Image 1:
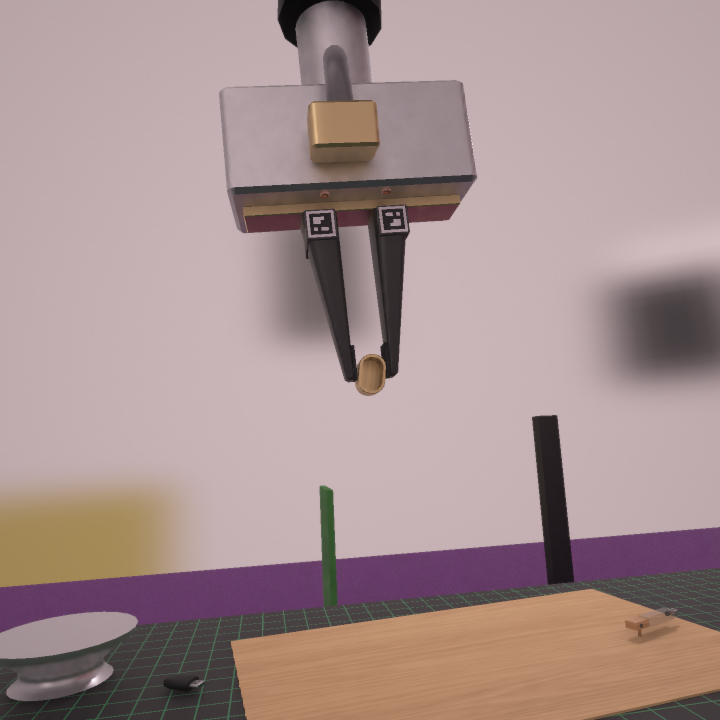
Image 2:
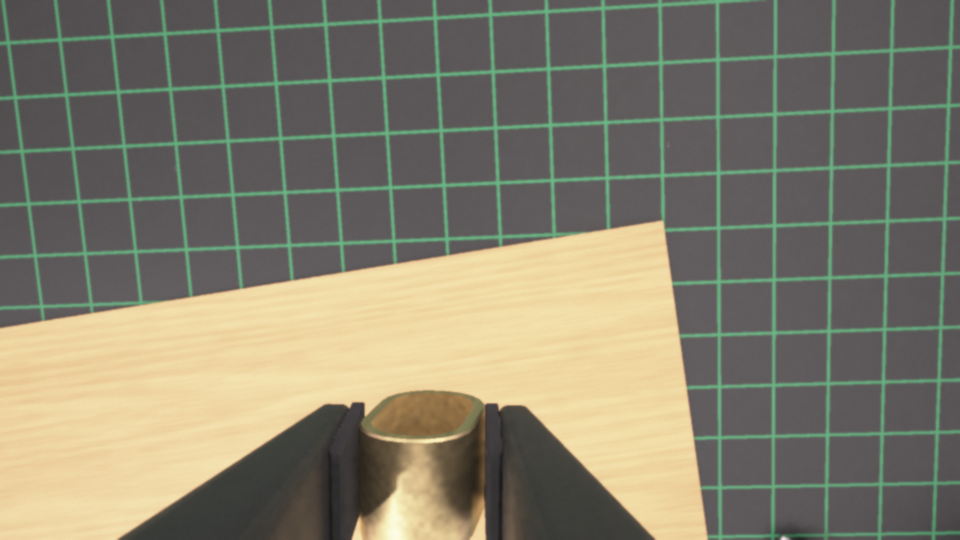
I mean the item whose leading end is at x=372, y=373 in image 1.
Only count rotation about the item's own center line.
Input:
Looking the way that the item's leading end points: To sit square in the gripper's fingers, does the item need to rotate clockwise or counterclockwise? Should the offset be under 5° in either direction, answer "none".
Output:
clockwise
